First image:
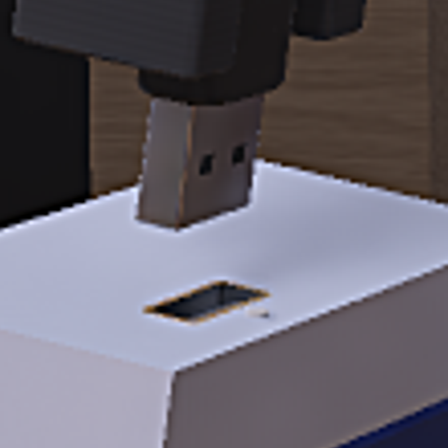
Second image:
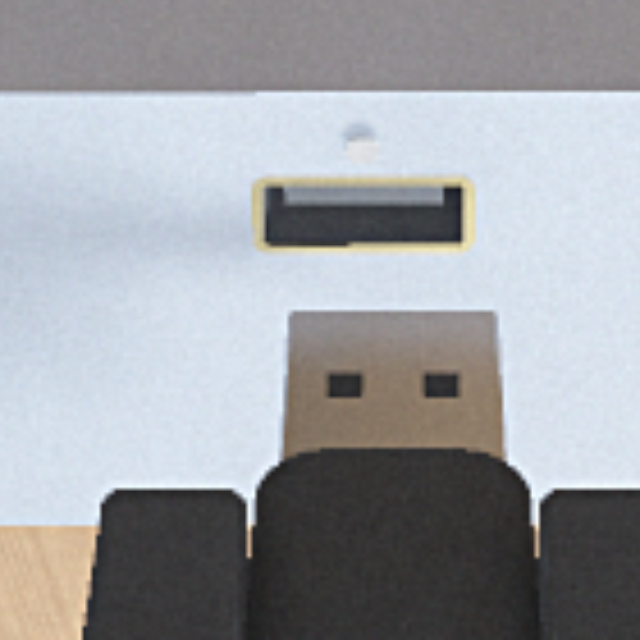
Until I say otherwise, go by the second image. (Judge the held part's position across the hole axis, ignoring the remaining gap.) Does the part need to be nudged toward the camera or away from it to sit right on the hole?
Toward it

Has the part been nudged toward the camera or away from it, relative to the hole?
Away from it

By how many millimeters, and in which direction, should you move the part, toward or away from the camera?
2 mm toward the camera

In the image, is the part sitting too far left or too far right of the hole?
Right
